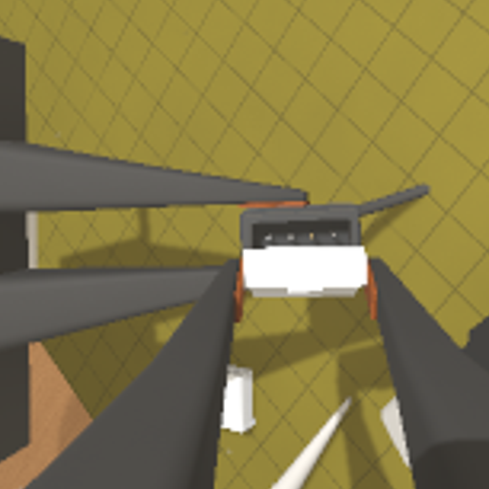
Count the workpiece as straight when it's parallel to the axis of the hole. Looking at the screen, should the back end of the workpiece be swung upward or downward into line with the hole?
downward
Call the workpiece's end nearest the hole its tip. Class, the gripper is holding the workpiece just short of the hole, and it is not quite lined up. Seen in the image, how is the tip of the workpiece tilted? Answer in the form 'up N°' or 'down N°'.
down 15°
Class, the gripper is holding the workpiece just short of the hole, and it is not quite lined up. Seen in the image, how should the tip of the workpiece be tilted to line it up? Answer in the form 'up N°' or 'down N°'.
up 15°
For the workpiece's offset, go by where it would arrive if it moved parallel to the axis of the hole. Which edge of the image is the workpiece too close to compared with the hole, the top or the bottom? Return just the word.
bottom
